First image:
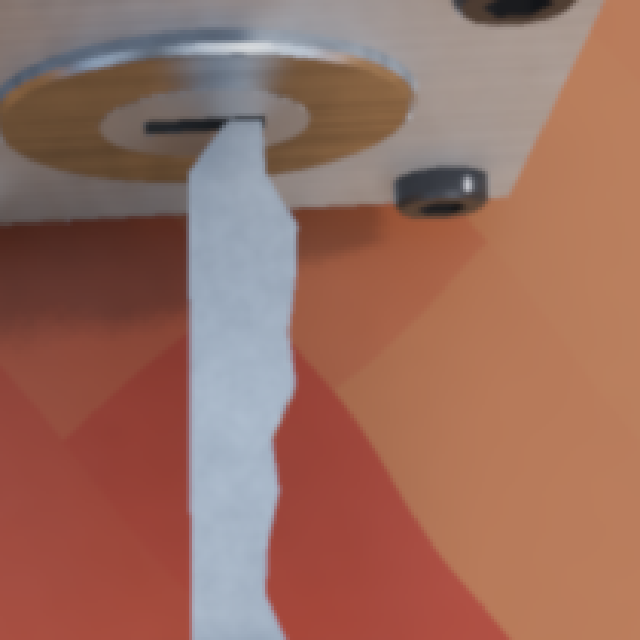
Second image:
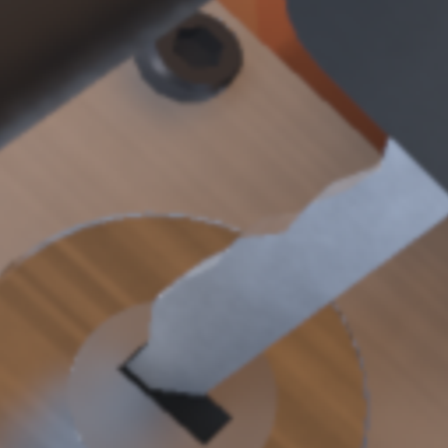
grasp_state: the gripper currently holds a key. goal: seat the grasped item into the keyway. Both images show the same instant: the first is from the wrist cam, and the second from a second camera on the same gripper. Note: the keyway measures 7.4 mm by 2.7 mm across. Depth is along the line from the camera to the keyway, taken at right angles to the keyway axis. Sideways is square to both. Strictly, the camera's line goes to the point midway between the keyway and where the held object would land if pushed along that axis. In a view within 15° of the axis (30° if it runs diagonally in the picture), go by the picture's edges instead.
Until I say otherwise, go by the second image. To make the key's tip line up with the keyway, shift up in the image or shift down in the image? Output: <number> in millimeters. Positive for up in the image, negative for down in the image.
-2.5
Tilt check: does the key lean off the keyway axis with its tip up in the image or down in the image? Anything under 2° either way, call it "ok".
Up
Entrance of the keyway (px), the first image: (204, 124)
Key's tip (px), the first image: (244, 126)
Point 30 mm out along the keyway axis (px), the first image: (227, 620)
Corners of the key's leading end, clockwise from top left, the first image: (227, 121), (261, 120), (261, 131), (228, 132)
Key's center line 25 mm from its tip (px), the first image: (246, 541)
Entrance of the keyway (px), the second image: (175, 394)
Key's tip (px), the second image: (150, 364)
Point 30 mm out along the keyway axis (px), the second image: (432, 176)
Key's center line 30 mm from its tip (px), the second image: (421, 159)
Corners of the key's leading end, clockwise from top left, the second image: (125, 365), (150, 342), (174, 364), (149, 387)
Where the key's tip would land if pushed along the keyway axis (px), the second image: (148, 366)
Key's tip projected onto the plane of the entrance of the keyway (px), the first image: (244, 123)
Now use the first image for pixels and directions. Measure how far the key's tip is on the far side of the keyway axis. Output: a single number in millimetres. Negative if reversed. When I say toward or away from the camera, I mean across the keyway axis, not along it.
0.2
